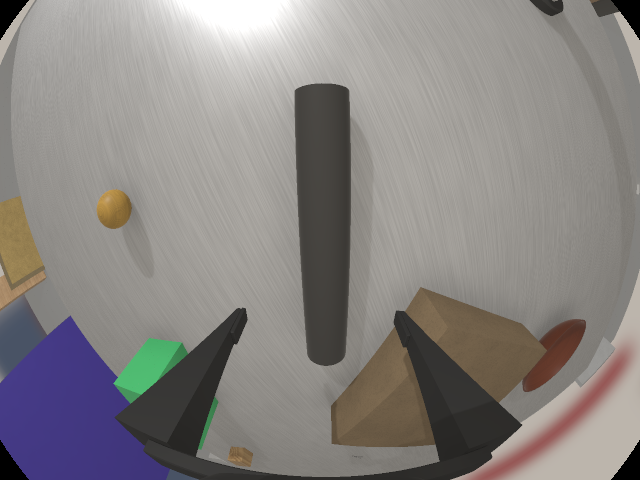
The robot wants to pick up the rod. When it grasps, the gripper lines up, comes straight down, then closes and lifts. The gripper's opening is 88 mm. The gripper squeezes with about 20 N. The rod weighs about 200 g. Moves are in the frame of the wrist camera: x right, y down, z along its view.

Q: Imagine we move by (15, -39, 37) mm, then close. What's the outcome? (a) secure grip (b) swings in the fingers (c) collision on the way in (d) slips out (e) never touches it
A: a

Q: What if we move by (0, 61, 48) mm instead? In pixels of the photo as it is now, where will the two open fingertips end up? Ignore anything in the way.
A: (268, 362) and (371, 364)

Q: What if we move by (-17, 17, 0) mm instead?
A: (224, 336) and (365, 343)

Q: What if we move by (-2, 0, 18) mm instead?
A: (252, 305) and (383, 308)

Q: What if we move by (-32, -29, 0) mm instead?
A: (197, 264) and (341, 270)

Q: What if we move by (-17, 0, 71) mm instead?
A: (252, 288) and (350, 291)

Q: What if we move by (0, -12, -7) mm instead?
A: (242, 297) and (399, 300)

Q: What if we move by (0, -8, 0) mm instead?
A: (246, 301) and (395, 303)
